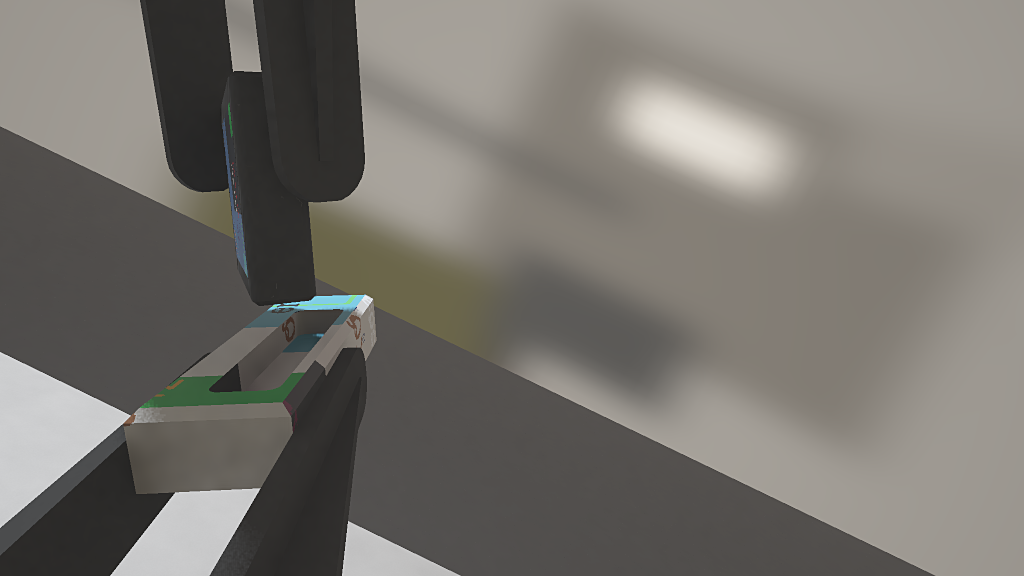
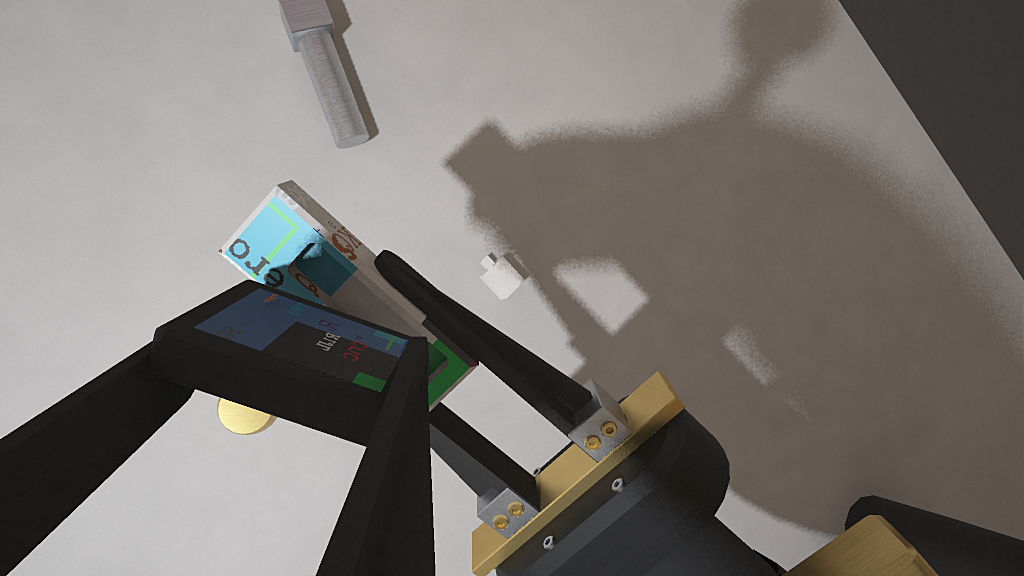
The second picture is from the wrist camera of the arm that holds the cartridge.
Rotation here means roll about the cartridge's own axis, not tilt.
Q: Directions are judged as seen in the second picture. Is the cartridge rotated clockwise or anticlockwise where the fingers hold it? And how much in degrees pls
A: 19 degrees clockwise

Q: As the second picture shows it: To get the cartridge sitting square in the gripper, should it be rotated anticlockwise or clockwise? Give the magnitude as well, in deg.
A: 19 degrees anticlockwise
